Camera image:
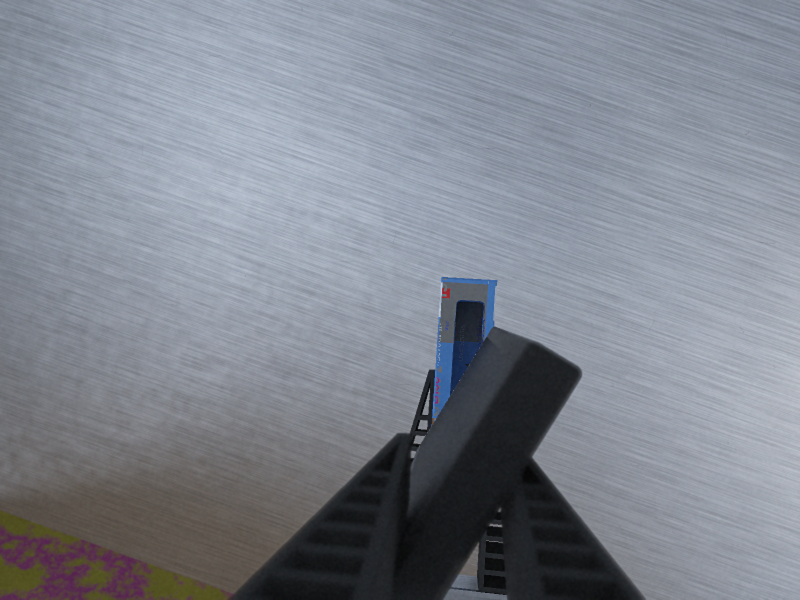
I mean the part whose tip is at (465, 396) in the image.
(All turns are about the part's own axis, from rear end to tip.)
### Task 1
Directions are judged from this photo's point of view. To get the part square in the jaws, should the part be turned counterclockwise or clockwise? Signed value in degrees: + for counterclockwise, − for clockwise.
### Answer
28

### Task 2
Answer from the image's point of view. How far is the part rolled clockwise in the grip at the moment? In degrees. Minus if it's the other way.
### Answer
28

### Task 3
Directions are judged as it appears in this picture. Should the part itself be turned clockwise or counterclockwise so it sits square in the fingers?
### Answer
counterclockwise

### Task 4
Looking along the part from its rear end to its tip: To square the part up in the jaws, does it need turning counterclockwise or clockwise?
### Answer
counterclockwise
